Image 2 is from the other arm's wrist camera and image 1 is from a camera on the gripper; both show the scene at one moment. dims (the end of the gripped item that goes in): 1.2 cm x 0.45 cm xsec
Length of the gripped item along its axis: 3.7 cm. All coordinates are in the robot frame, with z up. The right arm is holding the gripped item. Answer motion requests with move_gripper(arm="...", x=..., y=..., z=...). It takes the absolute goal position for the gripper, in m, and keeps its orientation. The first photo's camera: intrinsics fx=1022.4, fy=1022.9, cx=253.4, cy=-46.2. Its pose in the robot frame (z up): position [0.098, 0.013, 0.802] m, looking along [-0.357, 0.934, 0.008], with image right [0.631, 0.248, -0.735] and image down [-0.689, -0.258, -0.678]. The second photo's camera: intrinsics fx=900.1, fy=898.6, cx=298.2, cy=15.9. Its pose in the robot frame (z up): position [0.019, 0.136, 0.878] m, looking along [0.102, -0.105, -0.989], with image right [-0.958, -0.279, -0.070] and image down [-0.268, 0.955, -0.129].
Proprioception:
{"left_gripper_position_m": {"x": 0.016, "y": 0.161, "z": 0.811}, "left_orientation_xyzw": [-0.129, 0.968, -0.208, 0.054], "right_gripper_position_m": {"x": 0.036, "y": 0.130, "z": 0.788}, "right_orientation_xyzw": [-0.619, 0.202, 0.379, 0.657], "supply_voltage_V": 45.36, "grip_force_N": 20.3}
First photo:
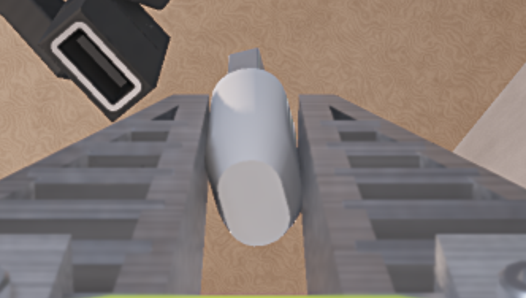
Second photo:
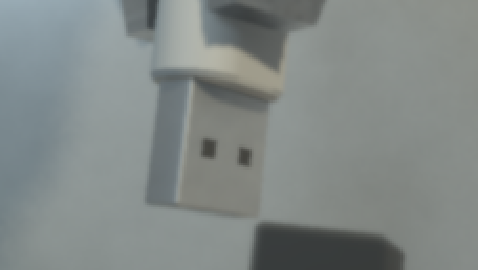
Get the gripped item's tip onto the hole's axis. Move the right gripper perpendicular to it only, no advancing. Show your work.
Now at {"x": 0.036, "y": 0.130, "z": 0.788}
Move by {"x": -0.013, "y": -0.005, "z": 0.019}
x: 0.036 - 0.013 = 0.023
y: 0.130 - 0.005 = 0.125
z: 0.788 + 0.019 = 0.807
So: move_gripper(arm="right", x=0.023, y=0.125, z=0.807)
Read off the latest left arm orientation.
[-0.129, 0.968, -0.208, 0.054]
